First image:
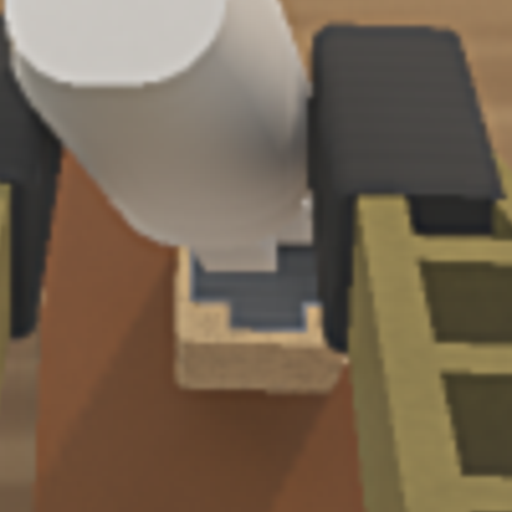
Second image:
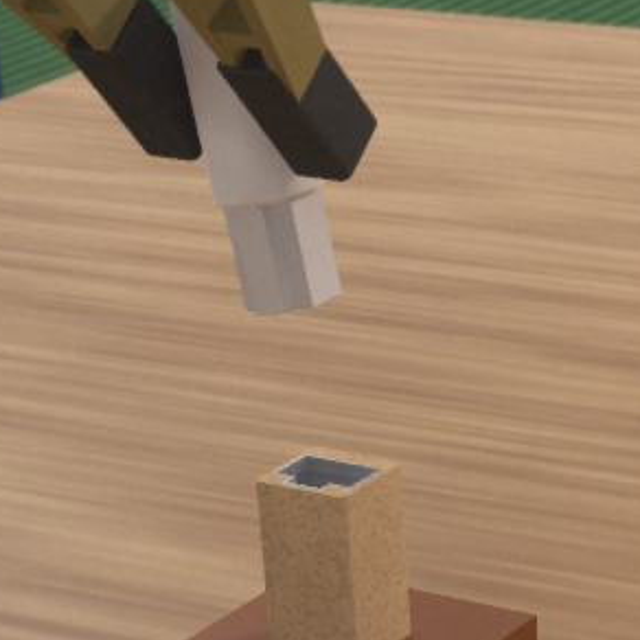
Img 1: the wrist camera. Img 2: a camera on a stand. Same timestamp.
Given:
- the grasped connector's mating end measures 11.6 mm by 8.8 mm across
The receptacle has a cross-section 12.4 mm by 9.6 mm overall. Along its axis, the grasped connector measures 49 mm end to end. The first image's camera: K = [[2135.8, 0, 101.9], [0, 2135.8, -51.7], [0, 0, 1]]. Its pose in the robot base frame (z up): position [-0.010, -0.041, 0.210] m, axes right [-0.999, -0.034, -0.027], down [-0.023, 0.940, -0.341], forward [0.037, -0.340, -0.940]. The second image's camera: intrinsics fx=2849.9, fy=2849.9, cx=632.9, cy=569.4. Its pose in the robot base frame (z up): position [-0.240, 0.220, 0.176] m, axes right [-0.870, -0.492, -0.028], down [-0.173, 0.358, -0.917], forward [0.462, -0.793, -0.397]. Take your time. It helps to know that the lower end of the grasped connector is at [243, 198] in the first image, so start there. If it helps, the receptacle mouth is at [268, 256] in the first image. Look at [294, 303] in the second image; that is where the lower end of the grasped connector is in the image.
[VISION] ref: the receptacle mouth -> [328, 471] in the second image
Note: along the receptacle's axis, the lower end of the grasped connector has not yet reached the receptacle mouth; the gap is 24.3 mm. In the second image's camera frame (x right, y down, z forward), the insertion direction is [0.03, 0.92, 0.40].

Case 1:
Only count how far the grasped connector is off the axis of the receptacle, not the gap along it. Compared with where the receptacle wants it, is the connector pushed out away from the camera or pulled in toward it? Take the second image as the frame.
Pushed out
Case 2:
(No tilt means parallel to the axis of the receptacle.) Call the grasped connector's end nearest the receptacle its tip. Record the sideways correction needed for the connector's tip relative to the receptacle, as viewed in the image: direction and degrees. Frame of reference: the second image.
Left, 8°
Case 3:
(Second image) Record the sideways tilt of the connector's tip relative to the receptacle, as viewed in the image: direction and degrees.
Right, 8°
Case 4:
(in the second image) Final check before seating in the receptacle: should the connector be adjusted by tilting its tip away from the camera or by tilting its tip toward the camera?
It should be adjusted by tilting its tip 6° away from the camera.
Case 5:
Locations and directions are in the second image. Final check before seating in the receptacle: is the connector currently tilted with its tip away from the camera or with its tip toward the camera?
It is tilted with its tip 6° toward the camera.
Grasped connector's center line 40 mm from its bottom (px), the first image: [145, 26]
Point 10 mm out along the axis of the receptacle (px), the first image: [274, 230]
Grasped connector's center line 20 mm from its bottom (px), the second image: [262, 158]
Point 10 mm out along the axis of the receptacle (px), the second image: [323, 403]
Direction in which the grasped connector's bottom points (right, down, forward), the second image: [0.17, 0.94, 0.31]
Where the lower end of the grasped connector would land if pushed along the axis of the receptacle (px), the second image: [307, 470]
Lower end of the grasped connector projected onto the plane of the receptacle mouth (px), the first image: [233, 265]
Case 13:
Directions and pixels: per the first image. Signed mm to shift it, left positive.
-3.0 mm
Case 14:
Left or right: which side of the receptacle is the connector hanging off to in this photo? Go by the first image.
left
